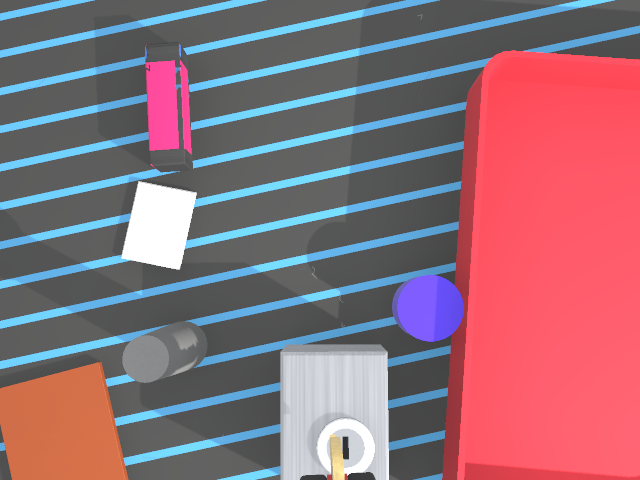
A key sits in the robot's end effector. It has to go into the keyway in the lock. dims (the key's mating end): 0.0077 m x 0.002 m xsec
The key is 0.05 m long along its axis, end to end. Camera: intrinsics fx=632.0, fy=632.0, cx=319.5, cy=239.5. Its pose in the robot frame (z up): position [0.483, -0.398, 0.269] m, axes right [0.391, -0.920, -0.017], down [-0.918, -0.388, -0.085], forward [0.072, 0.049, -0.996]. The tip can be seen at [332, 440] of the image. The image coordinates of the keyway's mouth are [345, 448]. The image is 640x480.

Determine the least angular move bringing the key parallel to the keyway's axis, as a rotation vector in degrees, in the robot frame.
[-5, 5, 0]

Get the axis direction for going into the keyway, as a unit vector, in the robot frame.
[0.00, 0.00, -1.00]

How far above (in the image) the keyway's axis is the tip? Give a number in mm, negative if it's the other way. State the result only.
4.0

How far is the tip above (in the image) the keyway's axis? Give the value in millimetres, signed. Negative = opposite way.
4.0

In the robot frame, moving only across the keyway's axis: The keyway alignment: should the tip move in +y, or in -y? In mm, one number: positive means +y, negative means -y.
-6.0

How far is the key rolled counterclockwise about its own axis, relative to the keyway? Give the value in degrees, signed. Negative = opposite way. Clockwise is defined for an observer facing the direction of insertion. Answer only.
2

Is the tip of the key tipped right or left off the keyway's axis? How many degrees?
Left, 2 degrees

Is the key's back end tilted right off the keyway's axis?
Yes

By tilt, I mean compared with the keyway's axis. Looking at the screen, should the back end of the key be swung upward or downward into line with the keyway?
upward

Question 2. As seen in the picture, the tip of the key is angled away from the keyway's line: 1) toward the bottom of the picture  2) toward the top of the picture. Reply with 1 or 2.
2

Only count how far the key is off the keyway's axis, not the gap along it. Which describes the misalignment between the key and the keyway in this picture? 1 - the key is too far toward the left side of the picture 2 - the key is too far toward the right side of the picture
1

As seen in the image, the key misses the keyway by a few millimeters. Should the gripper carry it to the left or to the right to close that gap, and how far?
To the right, 4.8 mm

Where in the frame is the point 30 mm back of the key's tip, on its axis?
[336, 475]

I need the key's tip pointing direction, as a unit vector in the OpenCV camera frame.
[-0.02, -0.03, 1.00]

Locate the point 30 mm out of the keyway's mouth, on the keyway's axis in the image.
[347, 471]

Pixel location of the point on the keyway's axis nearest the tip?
[346, 452]

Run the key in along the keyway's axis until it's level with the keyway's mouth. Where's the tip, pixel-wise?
[332, 436]
